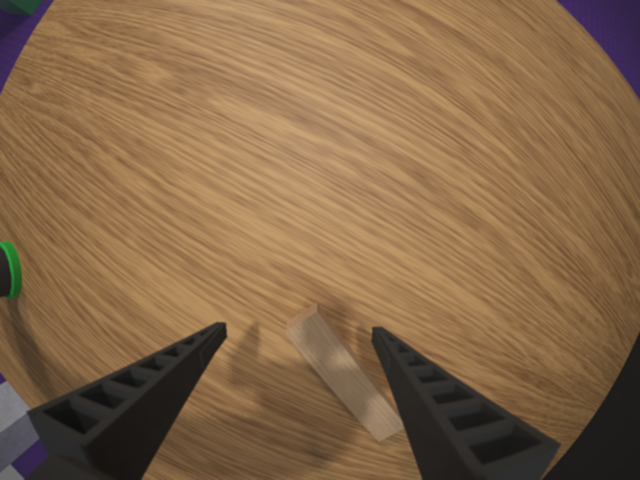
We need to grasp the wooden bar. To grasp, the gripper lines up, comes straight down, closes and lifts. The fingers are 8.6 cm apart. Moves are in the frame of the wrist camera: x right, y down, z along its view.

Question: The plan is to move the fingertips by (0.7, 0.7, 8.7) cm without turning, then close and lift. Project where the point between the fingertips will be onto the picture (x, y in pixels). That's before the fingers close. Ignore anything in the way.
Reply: (313, 309)

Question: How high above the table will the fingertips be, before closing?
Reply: 1.3 cm

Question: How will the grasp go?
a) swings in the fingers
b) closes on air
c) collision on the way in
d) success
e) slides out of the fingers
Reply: e
